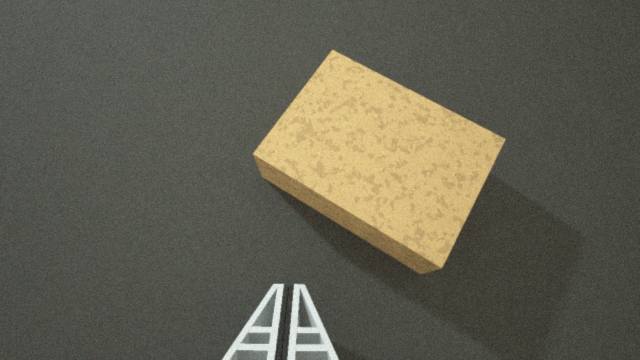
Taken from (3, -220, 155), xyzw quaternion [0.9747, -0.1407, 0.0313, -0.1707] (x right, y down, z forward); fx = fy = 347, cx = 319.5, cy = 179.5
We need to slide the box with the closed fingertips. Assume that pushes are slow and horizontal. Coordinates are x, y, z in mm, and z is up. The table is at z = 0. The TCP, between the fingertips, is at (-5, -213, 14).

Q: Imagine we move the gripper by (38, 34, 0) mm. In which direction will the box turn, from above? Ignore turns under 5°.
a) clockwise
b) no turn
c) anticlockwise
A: b

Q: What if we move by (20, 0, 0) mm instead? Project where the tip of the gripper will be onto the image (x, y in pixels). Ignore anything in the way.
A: (337, 281)
